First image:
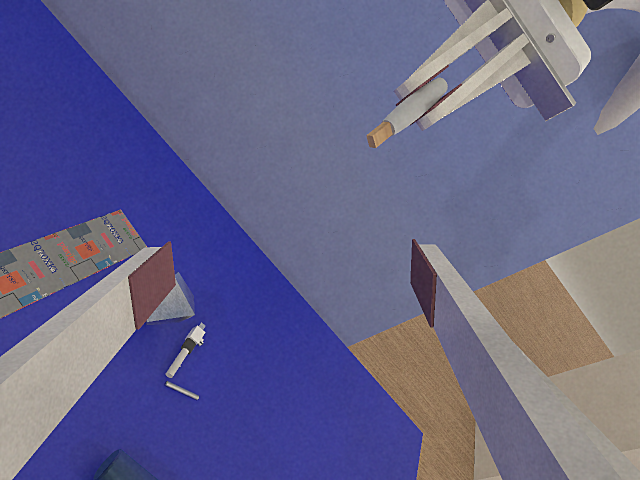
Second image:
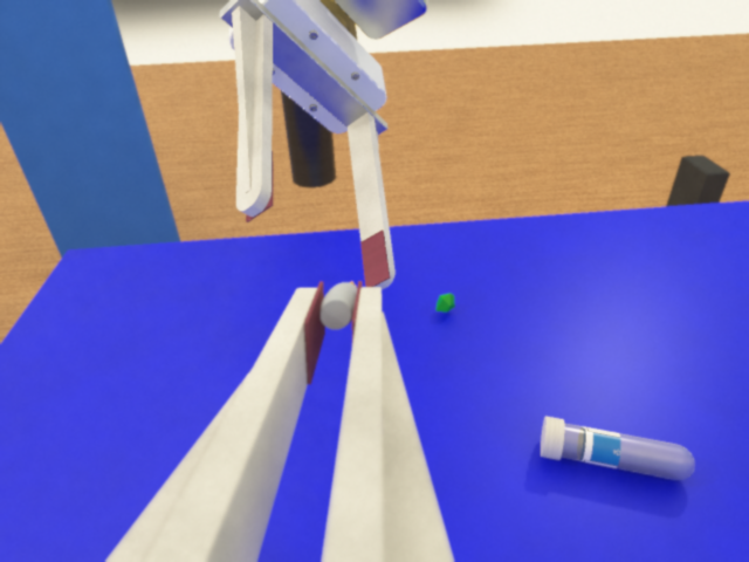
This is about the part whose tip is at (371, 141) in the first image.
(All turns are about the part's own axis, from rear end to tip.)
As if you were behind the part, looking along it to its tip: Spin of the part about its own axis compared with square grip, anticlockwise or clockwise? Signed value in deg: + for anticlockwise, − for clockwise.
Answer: 31
